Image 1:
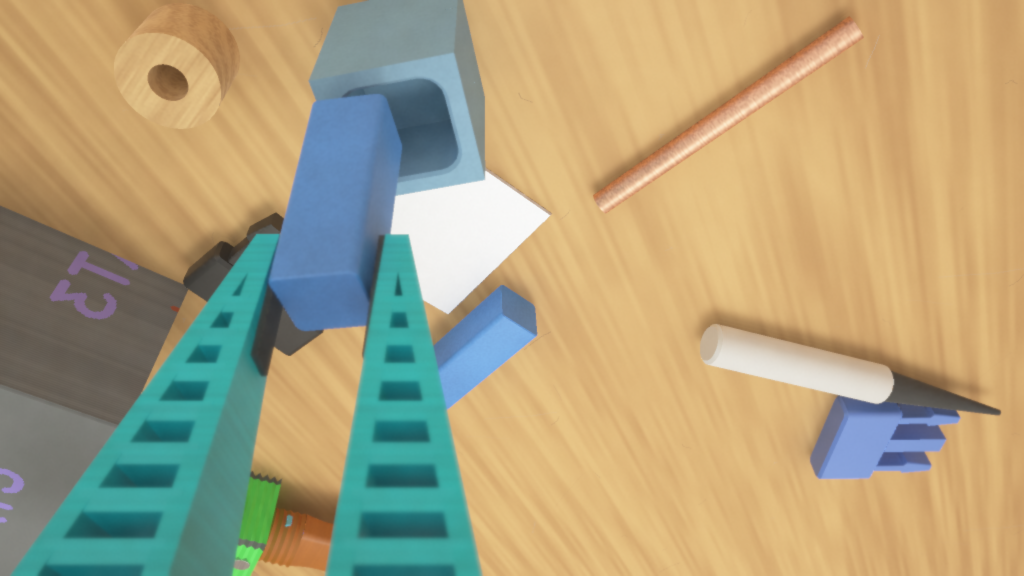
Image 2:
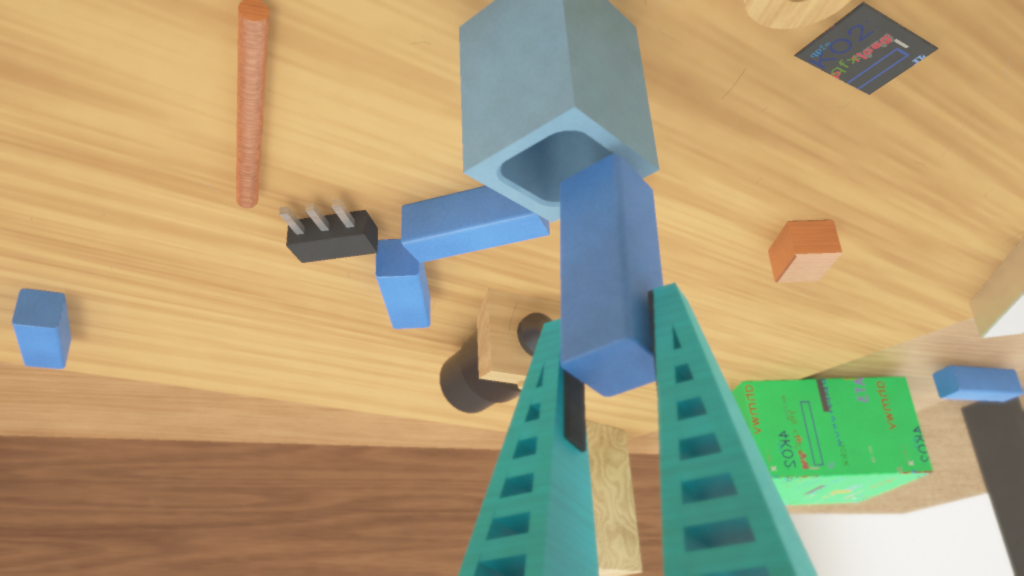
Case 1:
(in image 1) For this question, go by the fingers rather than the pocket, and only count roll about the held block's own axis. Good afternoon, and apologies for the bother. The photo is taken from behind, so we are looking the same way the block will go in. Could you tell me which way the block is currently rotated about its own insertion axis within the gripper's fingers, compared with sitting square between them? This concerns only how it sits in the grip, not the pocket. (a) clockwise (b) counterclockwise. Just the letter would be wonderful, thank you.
b
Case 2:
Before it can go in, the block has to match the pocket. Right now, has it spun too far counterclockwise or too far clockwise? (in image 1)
clockwise
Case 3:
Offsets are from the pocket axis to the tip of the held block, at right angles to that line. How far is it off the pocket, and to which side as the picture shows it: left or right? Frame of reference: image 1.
8.2 mm to the left
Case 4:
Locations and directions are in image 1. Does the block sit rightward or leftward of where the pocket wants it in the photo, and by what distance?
Leftward, 8.2 mm
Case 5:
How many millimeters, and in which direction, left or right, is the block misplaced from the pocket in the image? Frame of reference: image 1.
8.2 mm, left
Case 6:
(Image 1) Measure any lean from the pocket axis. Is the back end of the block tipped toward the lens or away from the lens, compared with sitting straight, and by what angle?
Away from the lens, 12°
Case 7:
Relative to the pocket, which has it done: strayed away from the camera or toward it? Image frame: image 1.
toward
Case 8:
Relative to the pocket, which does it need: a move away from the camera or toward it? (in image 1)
away
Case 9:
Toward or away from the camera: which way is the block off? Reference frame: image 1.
Toward the camera
